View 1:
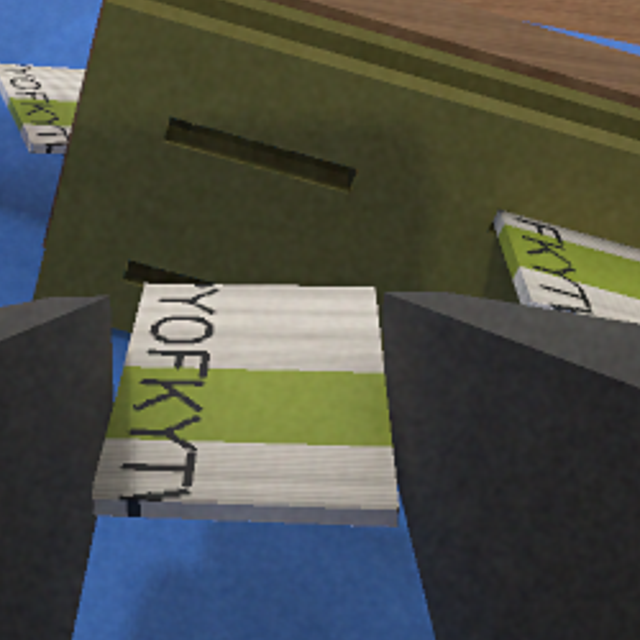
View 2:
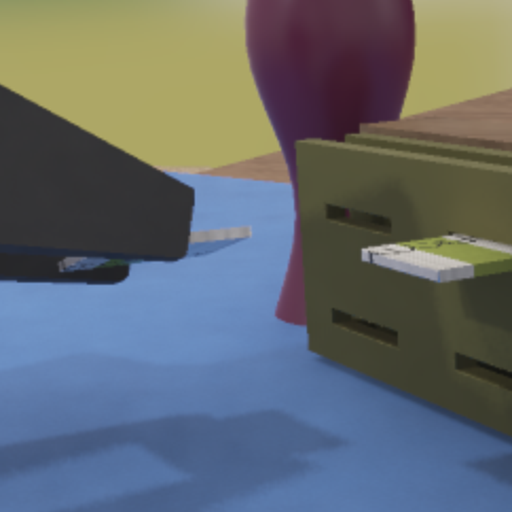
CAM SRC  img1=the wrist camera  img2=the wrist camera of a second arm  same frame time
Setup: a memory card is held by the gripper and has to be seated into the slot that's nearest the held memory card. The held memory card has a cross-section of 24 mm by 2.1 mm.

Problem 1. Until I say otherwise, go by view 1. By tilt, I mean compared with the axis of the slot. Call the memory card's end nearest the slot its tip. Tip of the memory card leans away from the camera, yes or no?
Yes
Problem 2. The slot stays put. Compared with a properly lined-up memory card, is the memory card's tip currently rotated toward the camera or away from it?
The tip is rotated 2° away from the camera.
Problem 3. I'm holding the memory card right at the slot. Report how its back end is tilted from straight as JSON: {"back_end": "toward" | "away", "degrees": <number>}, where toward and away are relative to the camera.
{"back_end": "toward", "degrees": 2}
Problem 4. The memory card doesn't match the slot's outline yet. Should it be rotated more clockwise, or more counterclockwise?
It should be rotated more clockwise.
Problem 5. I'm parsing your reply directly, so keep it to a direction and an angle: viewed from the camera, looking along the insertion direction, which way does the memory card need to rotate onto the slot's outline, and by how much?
clockwise 18°
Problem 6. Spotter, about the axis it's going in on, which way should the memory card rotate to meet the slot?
Clockwise
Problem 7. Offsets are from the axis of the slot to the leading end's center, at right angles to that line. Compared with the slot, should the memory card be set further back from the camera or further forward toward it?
Further forward
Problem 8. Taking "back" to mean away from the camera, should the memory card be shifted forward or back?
forward
